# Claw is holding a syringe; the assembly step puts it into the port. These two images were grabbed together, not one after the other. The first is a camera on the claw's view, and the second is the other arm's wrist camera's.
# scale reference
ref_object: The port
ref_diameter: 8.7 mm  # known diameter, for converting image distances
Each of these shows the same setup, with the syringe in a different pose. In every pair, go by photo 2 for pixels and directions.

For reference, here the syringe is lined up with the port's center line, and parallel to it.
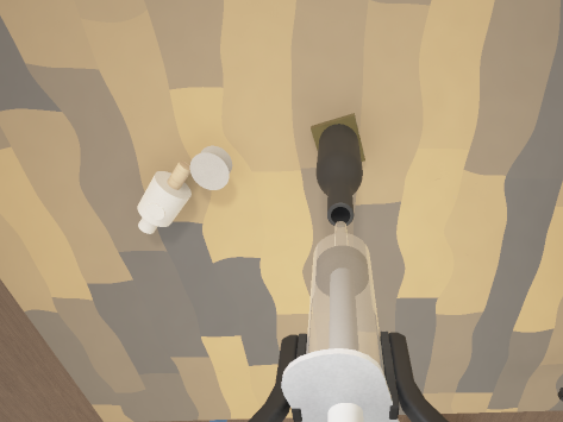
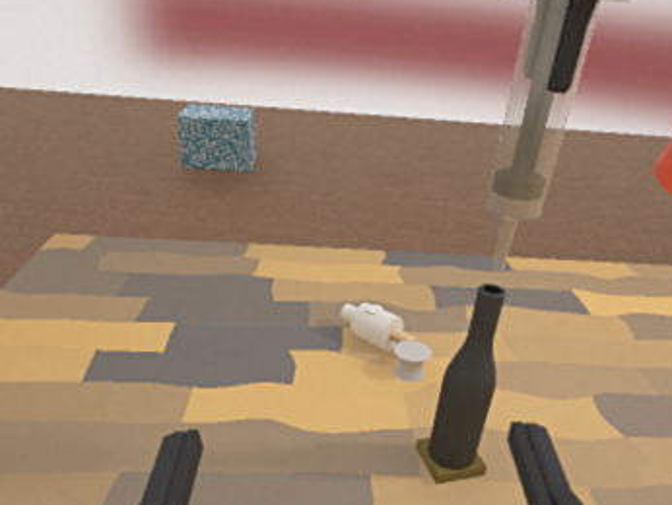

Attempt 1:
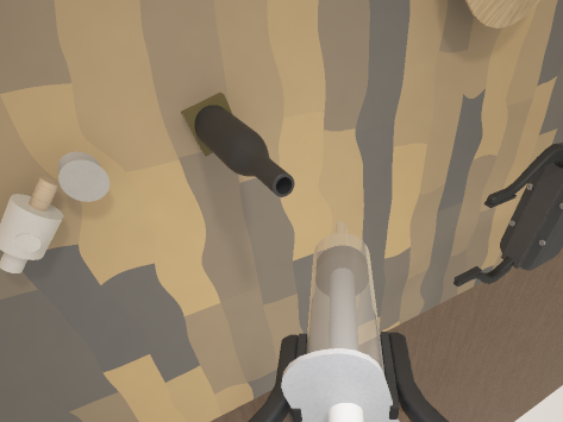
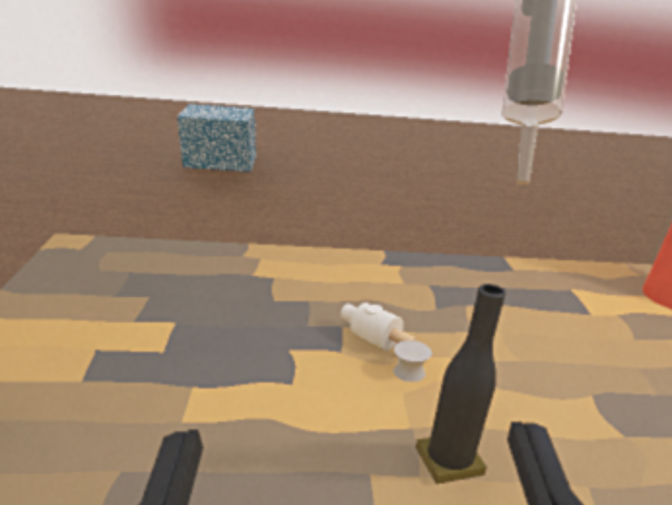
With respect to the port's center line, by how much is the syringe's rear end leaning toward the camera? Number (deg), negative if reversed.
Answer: -32
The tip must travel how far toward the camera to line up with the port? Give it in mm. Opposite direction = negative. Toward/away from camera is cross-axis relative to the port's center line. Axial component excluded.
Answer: -3.3
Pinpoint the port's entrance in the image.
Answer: [492, 289]
